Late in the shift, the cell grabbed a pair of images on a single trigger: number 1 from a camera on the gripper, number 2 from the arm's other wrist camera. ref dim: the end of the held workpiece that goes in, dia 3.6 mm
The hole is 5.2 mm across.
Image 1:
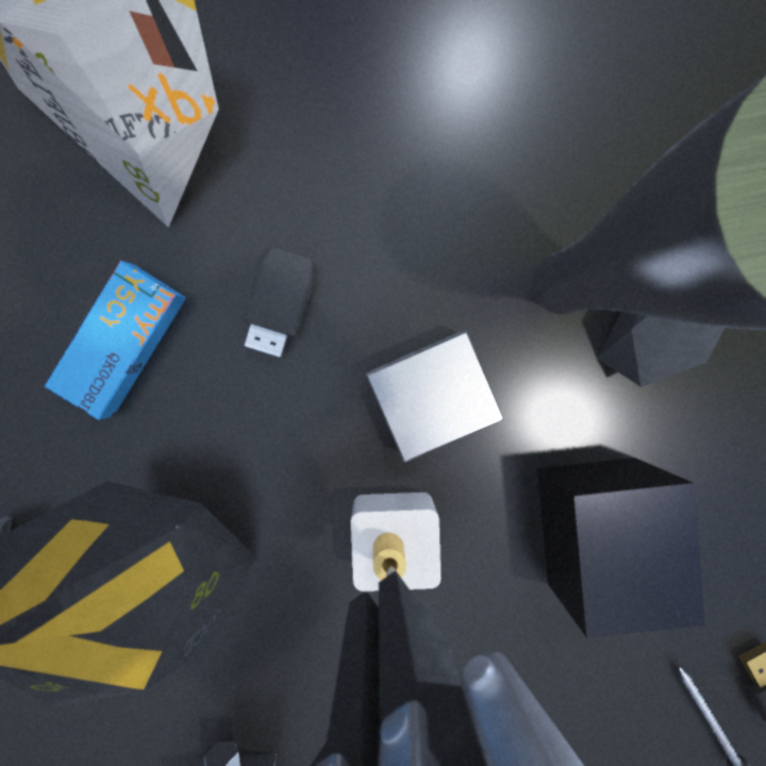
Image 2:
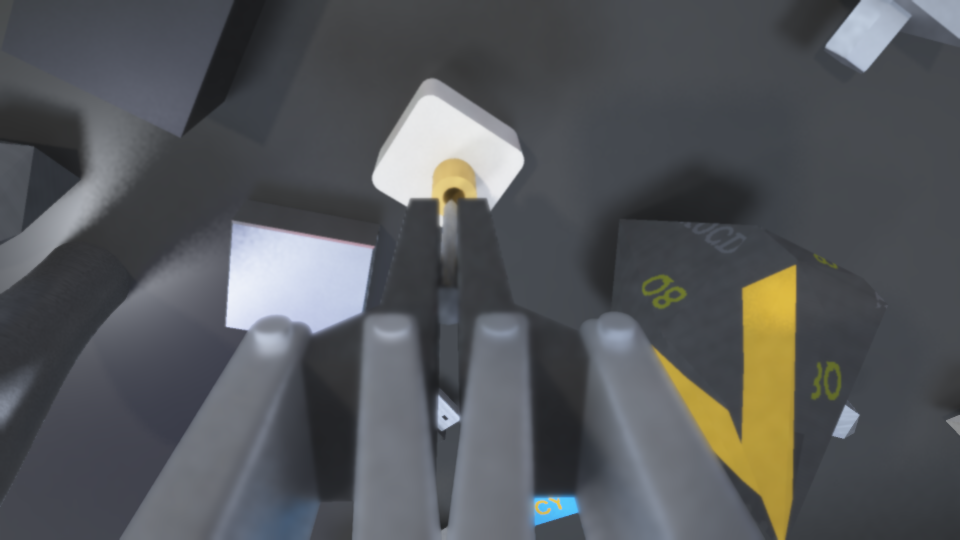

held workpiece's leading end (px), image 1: [391, 566]
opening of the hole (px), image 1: [389, 565]
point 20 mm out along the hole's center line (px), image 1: [391, 598]
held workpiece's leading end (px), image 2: [451, 200]
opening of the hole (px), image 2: [454, 198]
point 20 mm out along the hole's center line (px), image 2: [454, 231]
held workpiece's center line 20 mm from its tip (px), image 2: [450, 236]
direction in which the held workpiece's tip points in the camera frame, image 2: [-0.02, -0.48, 0.88]
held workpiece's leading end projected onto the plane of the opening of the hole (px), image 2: [451, 198]
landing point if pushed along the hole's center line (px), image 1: [391, 564]

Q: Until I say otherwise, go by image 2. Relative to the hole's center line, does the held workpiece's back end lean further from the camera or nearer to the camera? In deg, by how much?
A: further, 1°

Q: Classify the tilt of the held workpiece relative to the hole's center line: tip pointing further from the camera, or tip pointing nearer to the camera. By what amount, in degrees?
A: nearer, 1°

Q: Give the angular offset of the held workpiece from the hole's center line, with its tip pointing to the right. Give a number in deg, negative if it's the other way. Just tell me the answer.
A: 1

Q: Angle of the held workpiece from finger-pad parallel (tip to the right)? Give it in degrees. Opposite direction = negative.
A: 1
